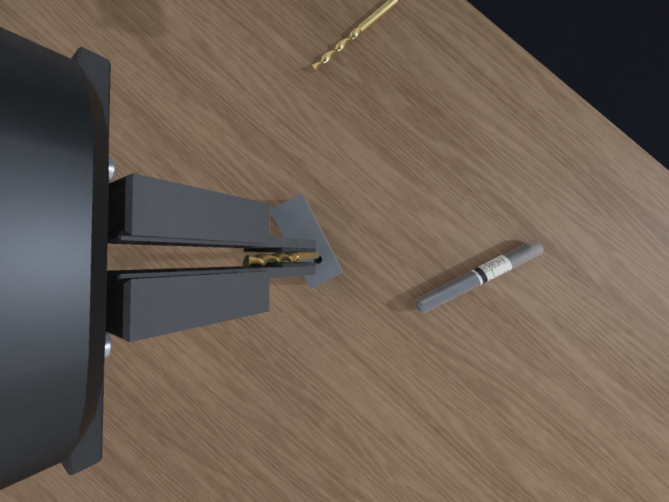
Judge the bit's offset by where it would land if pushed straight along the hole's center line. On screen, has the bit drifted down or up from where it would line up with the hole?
Up

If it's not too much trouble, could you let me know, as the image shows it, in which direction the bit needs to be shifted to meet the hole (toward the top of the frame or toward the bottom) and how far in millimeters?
Toward the bottom of the frame, 2.9 mm

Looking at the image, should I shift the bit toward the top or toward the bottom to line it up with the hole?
Shift it toward the bottom of the image.

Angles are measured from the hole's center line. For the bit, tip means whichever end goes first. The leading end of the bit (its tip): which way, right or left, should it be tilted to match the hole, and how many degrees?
Left, 13°

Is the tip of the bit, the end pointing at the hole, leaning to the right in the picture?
Yes

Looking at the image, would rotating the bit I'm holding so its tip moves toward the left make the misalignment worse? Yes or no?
No
